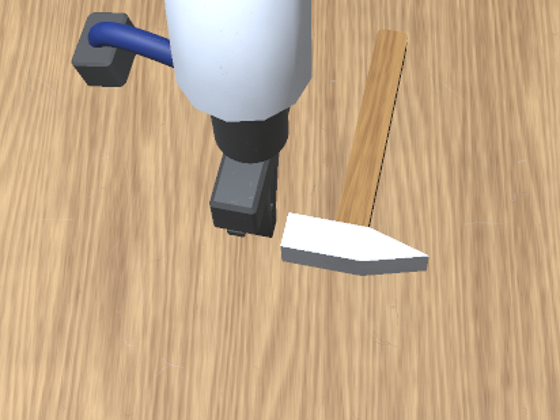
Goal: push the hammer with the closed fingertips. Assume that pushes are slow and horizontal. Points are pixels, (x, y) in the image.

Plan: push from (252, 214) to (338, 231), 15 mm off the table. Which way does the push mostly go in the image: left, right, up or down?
right

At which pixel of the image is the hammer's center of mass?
(345, 235)

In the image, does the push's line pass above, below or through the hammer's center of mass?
Through it

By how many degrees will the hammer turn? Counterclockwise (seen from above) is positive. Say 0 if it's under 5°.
0
